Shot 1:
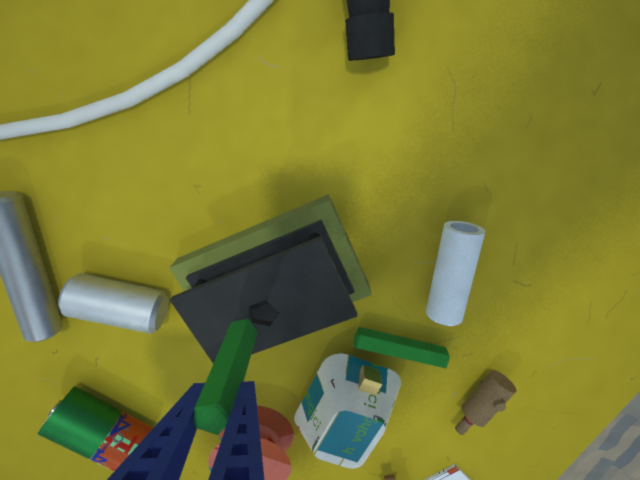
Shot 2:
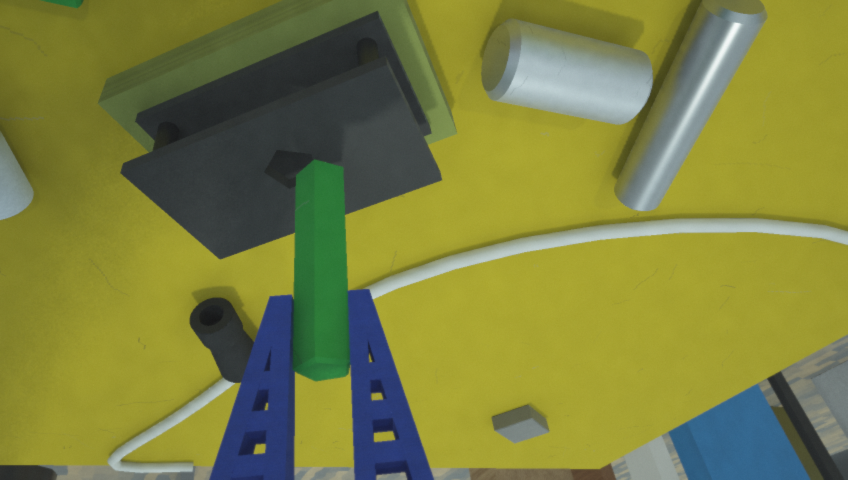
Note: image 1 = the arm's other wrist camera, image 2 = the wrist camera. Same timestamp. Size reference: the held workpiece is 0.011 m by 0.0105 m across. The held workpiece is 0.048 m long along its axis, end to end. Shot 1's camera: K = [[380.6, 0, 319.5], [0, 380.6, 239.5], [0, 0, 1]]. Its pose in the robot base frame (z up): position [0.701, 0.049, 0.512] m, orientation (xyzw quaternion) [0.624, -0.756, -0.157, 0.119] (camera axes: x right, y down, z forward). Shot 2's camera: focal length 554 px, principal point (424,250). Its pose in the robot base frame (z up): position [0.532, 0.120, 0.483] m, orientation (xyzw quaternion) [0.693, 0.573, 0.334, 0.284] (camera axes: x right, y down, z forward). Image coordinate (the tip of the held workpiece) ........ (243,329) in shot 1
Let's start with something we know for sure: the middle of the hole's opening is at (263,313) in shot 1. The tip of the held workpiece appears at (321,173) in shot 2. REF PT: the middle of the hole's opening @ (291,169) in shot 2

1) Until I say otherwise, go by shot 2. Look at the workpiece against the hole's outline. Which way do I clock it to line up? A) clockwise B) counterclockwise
B
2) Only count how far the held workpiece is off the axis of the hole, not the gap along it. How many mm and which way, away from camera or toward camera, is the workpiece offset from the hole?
4.2 mm toward the camera.
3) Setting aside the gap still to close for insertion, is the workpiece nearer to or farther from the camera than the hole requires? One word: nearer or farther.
nearer
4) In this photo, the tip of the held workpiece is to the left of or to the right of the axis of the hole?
right
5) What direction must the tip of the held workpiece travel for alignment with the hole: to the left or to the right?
left
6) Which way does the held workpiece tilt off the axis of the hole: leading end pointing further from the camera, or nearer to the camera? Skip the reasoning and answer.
nearer
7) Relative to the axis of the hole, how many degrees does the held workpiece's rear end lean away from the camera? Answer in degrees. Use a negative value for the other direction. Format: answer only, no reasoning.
5.5
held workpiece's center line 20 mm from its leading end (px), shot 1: (232,360)
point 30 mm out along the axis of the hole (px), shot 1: (249,364)
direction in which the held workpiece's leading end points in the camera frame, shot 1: [-0.01, -0.30, 0.95]
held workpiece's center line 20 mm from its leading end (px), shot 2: (322,245)
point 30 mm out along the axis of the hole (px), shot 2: (290,268)
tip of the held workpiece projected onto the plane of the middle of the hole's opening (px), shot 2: (321,156)
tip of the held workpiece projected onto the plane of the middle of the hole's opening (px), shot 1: (246,321)
